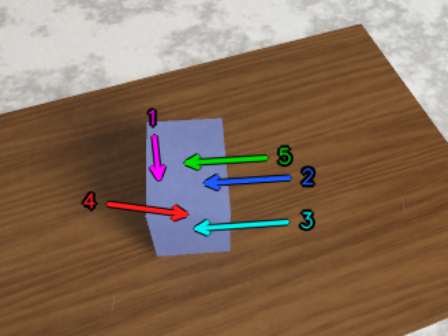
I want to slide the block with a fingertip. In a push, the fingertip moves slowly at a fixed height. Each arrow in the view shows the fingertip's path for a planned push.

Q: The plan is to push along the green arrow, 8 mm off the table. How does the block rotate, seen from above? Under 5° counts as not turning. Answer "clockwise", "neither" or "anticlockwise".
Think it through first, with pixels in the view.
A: The push goes from (265, 157) to (187, 162).
In the view, it goes mostly left.
The center of mass is at (189, 188). Projected to the push's height, it's at (190, 201).
The push's line passes above the center of mass.
Pushing left, above the center of mass, turns it counterclockwise.
Answer: anticlockwise
